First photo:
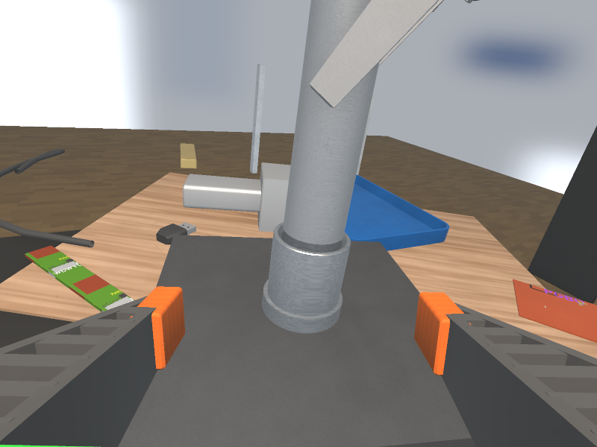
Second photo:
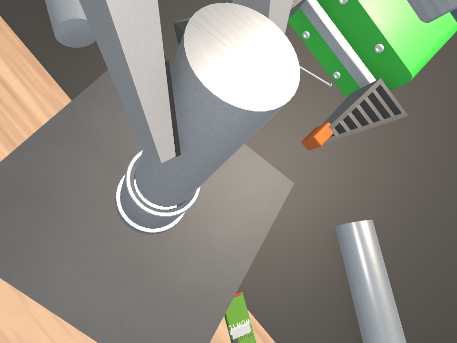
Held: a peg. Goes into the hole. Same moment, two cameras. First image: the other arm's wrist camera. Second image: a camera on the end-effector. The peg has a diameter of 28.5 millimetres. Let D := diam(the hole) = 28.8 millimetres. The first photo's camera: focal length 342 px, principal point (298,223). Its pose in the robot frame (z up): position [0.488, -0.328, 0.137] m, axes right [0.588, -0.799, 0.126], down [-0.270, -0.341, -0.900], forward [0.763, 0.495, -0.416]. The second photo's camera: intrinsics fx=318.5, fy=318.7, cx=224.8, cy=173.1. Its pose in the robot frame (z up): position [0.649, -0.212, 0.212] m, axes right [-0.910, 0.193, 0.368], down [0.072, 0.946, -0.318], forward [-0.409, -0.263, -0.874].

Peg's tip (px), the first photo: (313,230)
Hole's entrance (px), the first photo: (312,235)
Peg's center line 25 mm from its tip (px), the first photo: (321,178)
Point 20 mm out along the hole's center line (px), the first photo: (318,195)
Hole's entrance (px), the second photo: (165,179)
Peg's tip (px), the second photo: (166,177)
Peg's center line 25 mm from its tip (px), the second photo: (178,158)
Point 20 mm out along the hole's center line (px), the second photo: (174,165)
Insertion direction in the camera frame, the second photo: [-0.37, 0.32, 0.87]
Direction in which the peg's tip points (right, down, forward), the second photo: [-0.36, 0.31, 0.88]
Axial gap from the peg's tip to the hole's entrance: 3 mm
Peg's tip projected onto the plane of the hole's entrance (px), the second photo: (164,179)
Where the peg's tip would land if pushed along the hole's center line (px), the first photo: (312,235)
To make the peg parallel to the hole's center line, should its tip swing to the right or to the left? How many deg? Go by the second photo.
1° left
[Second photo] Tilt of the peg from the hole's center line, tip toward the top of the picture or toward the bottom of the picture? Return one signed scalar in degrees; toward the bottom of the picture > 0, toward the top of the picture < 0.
0
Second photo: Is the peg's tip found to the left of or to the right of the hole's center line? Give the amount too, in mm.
0 mm
